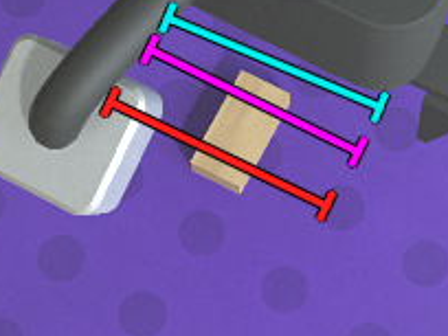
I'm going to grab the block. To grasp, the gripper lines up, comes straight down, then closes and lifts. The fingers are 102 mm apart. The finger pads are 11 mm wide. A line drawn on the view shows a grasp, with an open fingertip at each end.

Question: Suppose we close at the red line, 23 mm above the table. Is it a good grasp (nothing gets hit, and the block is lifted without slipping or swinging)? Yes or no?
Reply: No
